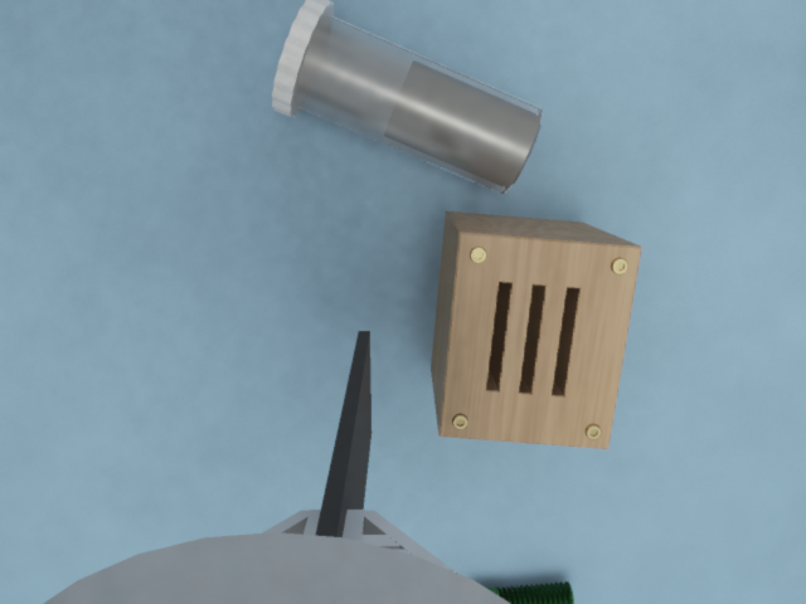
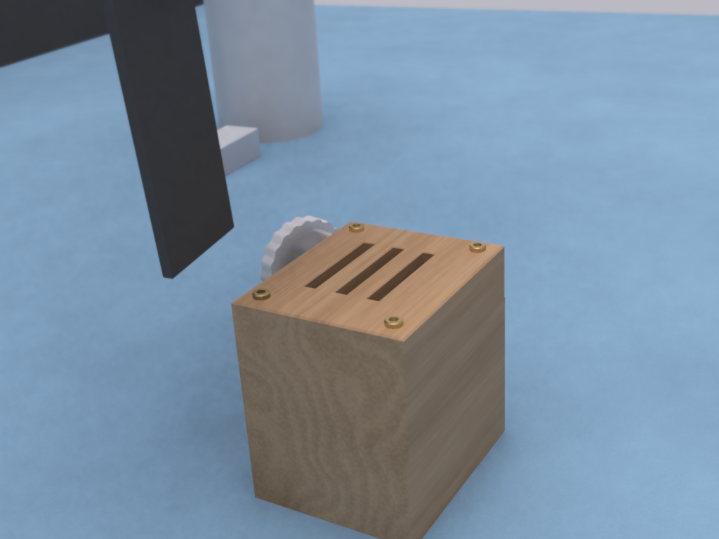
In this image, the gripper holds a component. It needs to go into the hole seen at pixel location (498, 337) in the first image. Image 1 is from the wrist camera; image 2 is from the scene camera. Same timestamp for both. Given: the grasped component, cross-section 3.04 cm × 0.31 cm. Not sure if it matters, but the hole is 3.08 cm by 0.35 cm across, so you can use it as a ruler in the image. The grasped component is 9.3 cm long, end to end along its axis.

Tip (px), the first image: (365,383)
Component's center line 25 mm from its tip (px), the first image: (358,428)
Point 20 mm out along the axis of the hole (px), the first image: (510,361)
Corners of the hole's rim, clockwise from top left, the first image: (498,282), (511,283), (498,391), (486,390)
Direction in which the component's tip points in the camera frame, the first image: [0.01, -0.31, 0.95]
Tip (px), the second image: (200,251)
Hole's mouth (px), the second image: (340,263)
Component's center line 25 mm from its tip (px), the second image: (183,166)
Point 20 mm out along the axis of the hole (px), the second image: (335,192)
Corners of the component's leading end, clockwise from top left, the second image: (163,277), (225,226), (234,227), (172,279)
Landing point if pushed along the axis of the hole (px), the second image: (201,263)
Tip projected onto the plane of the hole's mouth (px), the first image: (366,378)
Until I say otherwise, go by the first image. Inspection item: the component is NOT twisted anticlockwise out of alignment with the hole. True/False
False
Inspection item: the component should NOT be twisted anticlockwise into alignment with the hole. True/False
True
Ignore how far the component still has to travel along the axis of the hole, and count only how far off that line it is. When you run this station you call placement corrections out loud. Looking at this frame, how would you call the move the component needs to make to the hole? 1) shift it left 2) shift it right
2
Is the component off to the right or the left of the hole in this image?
The left
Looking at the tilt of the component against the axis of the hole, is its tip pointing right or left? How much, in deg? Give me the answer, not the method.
Right, 1°
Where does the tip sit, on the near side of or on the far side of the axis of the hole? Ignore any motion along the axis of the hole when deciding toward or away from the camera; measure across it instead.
Far side
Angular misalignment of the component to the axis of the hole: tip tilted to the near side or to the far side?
Near side
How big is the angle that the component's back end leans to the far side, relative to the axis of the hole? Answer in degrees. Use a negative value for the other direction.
5
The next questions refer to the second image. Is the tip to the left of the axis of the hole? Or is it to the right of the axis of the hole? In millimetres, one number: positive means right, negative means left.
-36.9
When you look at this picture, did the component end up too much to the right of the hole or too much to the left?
left
